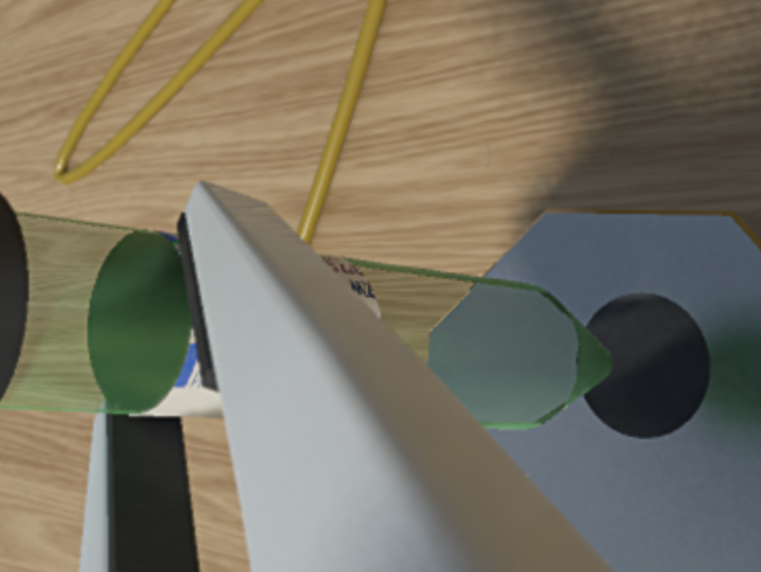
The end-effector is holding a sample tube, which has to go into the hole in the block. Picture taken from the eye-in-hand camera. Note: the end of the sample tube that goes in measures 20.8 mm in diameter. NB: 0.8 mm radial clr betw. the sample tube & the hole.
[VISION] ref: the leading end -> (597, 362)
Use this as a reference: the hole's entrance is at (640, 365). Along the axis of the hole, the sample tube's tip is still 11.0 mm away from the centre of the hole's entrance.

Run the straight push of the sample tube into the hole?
Yes. It's lined up and straight, so guide it straight in.
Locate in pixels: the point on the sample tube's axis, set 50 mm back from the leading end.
(355, 340)
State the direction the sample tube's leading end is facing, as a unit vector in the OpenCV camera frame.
[0.84, 0.12, 0.53]
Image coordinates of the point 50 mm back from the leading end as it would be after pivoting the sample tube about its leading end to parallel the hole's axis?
(357, 342)
